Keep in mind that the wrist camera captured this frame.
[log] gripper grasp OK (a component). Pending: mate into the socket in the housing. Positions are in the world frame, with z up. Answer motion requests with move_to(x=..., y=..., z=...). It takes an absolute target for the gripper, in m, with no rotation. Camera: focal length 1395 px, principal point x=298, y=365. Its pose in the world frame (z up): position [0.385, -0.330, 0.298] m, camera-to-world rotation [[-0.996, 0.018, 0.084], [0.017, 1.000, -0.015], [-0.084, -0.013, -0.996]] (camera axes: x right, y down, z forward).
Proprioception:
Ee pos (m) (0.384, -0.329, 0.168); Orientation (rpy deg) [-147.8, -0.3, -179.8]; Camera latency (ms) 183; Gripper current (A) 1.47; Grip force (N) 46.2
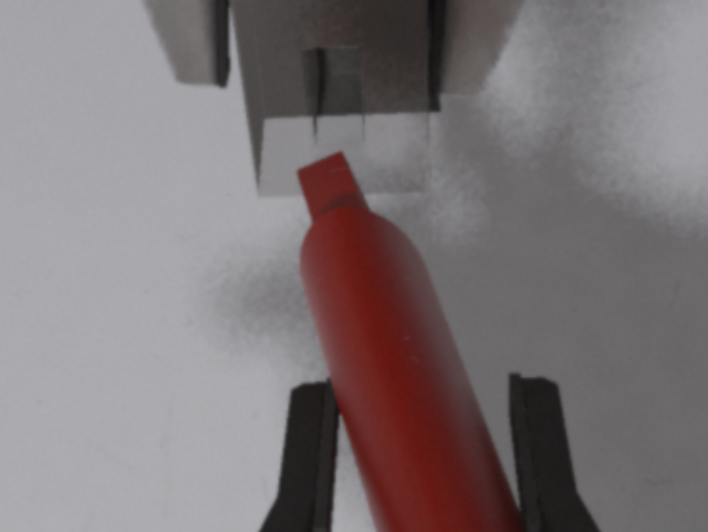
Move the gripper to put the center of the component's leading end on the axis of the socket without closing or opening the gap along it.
move_to(x=0.384, y=-0.333, z=0.173)

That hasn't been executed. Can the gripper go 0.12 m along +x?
move_to(x=0.504, y=-0.329, z=0.168)
